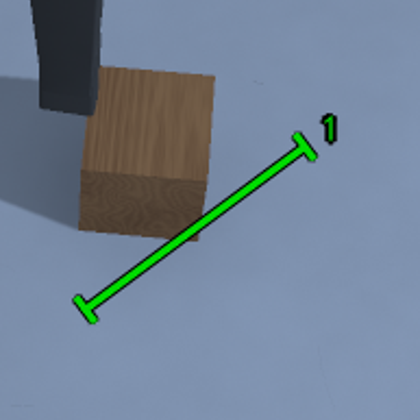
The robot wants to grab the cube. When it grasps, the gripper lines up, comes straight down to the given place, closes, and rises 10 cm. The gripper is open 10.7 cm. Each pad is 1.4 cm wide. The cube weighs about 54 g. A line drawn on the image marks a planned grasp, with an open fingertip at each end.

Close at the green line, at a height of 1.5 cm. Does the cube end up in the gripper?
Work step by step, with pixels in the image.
Open fingertips: [85, 309] and [304, 146]
Way in: clear.
The fingers overlap it by 3.0 cm from their tips.
They meet a corner or a slope.
That's too steep for friction to hold.
Answer: No.
